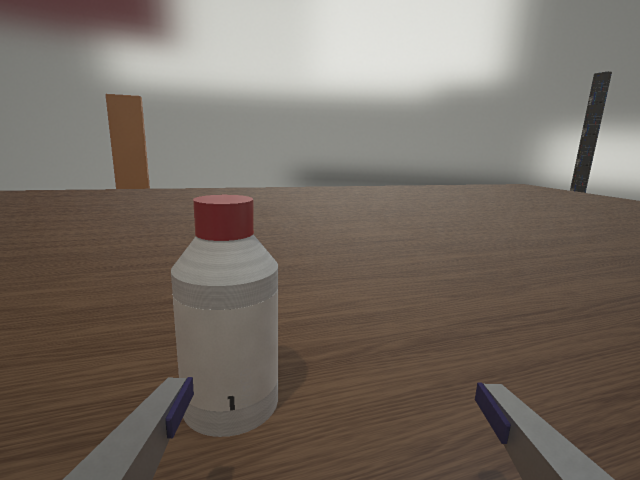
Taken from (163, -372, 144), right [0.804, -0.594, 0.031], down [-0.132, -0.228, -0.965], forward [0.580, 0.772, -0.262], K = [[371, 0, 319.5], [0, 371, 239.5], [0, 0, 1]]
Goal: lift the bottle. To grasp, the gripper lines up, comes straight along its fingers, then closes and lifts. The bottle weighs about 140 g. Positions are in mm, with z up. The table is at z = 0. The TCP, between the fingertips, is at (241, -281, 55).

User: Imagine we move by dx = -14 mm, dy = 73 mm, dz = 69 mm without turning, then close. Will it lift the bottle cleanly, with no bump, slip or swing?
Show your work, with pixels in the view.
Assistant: Open fingertips: (100, 177) and (333, 184)
Their height above the table: 124 mm
Way in: clear.
Between the pads: nothing. They close 6 mm to the side of it.
Answer: No

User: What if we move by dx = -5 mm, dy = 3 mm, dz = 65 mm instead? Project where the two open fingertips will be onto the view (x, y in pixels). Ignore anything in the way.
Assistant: (162, 210) and (485, 219)

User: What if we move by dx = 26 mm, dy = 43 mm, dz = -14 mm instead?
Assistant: (219, 345) and (424, 350)
